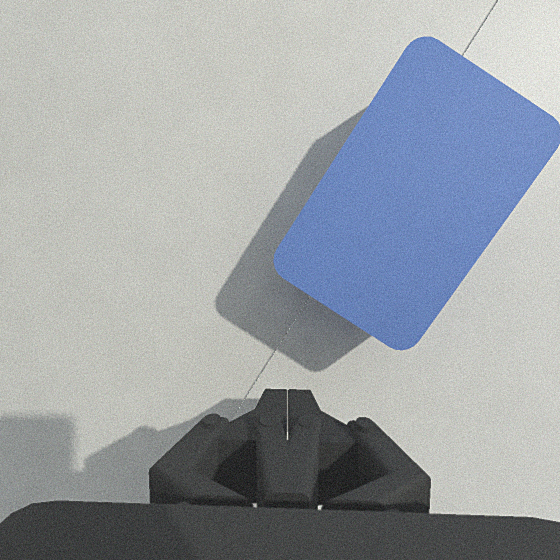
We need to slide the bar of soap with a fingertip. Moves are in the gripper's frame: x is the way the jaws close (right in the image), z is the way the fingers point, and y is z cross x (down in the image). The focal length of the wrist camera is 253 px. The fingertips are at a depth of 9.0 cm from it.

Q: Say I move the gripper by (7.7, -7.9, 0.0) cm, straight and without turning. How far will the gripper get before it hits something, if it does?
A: About 2.8 cm

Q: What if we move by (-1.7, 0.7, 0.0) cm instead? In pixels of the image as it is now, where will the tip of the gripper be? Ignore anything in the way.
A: (241, 430)
